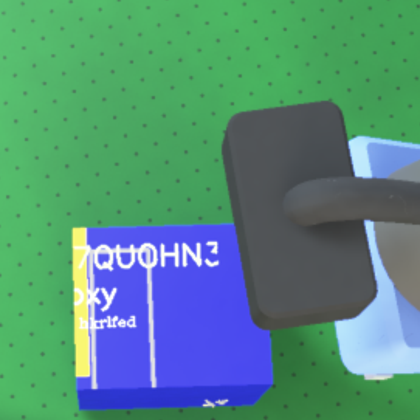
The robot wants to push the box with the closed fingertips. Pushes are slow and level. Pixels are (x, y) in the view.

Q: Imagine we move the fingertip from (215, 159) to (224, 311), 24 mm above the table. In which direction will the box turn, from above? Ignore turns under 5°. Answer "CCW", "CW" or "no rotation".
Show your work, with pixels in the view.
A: In the view, it goes mostly down.
The center of mass is at (166, 320). Projected to the push's height, it's at (165, 324).
The push's line passes right of the center of mass.
Pushing down, right of the center of mass, turns it clockwise.
Answer: CW
